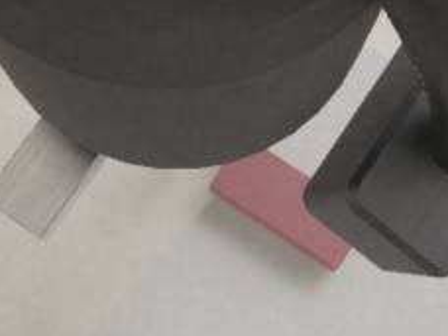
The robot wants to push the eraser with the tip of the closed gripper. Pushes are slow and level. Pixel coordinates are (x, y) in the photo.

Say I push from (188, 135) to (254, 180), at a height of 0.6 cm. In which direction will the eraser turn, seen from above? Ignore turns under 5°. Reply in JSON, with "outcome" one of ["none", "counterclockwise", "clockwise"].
{"outcome": "none"}
